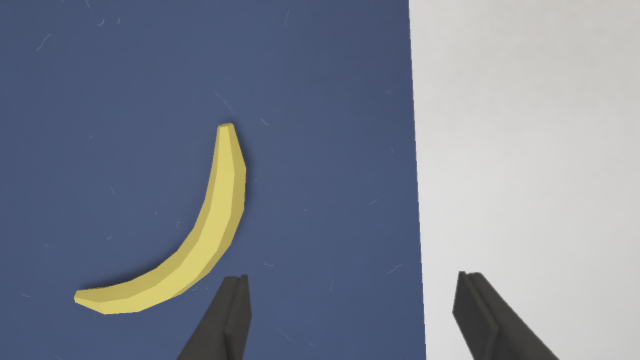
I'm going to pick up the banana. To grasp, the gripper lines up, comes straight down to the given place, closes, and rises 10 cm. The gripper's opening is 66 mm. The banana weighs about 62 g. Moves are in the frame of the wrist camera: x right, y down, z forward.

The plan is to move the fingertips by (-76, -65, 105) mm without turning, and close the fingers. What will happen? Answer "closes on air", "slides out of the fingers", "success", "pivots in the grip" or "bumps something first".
success

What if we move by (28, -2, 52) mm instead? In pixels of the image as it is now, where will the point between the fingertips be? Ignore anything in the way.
(402, 255)

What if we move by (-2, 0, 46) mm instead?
(338, 261)

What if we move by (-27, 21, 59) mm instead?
(286, 300)

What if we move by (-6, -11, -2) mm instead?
(334, 261)
